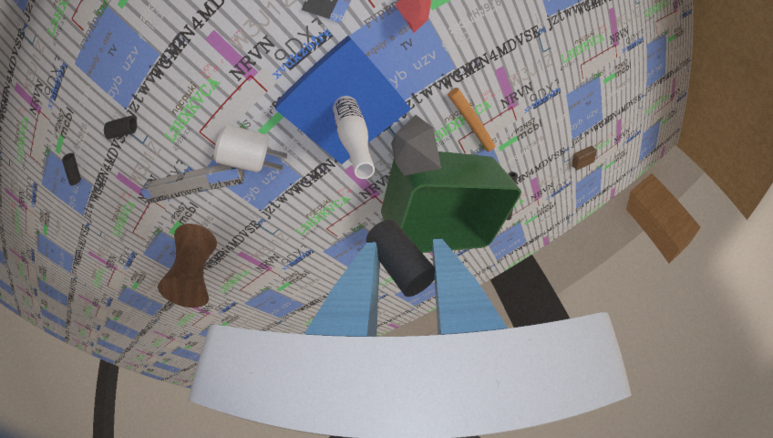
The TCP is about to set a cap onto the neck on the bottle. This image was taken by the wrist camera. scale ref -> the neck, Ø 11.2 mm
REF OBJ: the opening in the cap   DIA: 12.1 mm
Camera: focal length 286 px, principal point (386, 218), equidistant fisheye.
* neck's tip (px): (364, 170)
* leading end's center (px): (381, 233)
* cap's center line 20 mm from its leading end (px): (405, 263)
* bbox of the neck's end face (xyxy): [354, 162, 374, 179]
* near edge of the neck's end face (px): (362, 162)

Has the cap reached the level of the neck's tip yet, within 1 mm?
no
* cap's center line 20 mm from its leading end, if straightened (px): (392, 268)
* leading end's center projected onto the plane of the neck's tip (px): (366, 182)
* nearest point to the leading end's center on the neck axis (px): (380, 221)

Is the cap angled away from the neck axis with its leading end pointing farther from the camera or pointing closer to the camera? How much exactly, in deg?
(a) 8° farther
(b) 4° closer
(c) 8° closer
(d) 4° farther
b

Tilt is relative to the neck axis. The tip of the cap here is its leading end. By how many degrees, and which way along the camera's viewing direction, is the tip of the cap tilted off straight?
4° toward the camera

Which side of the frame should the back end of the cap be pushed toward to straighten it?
Left

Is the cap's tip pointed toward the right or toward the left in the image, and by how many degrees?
Toward the left, 17°

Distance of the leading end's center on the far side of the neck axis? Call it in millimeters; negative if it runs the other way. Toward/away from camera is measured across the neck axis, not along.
8.2
